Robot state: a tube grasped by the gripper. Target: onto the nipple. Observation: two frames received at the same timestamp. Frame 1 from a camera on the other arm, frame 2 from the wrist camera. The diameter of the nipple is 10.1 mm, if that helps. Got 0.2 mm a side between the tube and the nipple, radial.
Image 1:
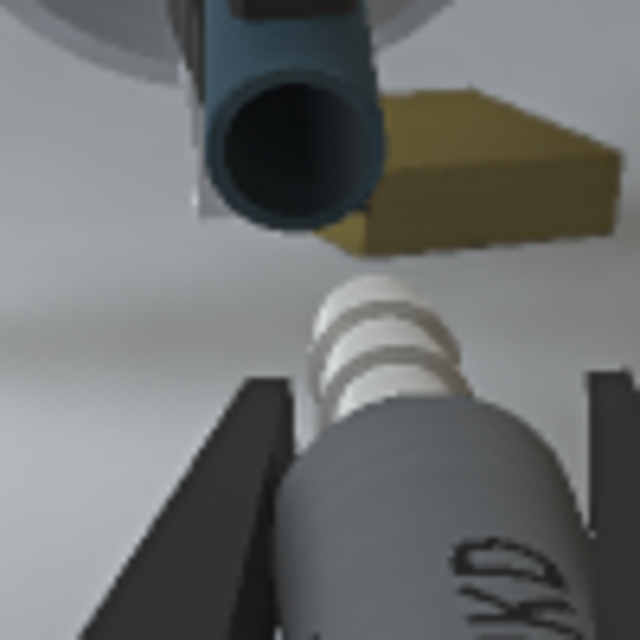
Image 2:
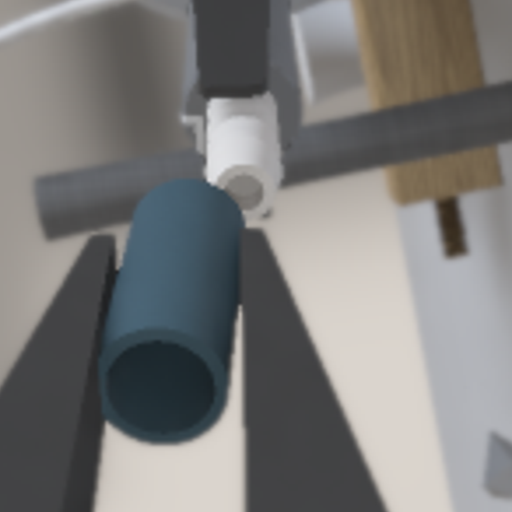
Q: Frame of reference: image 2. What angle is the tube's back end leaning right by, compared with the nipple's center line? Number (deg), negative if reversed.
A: -3.3

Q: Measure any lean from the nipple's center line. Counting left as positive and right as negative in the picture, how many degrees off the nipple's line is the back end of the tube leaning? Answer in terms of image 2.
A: 3.3°

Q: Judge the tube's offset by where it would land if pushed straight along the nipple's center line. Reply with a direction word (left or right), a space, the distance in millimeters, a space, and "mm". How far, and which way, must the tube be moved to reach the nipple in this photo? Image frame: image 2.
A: right 6.6 mm

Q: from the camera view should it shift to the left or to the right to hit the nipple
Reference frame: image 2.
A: to the right

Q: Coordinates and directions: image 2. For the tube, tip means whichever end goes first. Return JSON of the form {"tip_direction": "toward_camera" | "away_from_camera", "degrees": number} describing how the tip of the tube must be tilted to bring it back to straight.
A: {"tip_direction": "away_from_camera", "degrees": 2.6}

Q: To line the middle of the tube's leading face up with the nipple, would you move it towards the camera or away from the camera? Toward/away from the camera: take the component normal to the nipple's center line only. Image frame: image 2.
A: Away

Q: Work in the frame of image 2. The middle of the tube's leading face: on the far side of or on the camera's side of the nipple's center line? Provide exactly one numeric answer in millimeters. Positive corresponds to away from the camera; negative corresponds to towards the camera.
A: -3.2
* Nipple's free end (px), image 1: (374, 329)
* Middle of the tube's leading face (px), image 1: (296, 150)
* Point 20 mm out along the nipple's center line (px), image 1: (349, 225)
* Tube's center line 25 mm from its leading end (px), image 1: (286, 30)
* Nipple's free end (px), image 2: (244, 192)
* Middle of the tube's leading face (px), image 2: (189, 229)
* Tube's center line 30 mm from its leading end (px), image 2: (164, 366)
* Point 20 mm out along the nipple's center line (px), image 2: (246, 259)
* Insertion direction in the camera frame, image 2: [0.01, -0.40, 0.91]
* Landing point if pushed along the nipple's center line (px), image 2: (192, 168)
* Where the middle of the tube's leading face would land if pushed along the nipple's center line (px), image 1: (315, 245)
